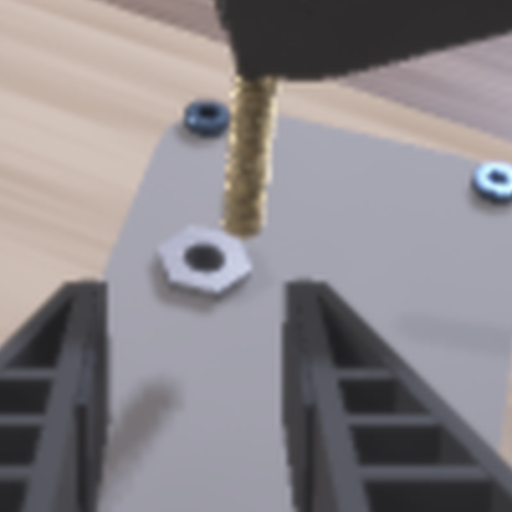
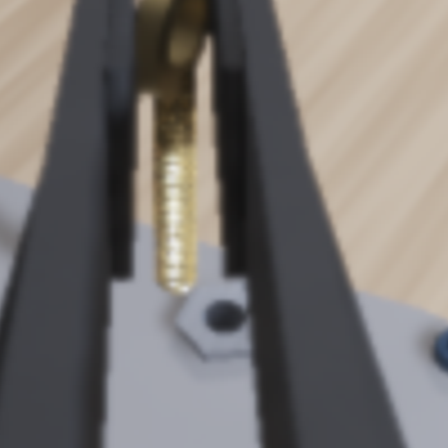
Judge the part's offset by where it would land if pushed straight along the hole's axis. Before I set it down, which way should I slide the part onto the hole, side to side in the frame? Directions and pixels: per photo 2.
Right
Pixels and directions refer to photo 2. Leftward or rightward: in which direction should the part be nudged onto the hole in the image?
Rightward
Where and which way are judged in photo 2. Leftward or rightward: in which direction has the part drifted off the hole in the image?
Leftward
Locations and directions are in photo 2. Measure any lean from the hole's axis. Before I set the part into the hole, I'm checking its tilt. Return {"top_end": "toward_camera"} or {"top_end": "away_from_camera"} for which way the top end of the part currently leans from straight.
{"top_end": "away_from_camera"}
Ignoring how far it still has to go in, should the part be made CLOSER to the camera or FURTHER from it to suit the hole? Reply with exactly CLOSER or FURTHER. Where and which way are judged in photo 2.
FURTHER
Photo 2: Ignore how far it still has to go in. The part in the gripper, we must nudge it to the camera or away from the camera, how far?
Away from the camera, 2.5 mm.
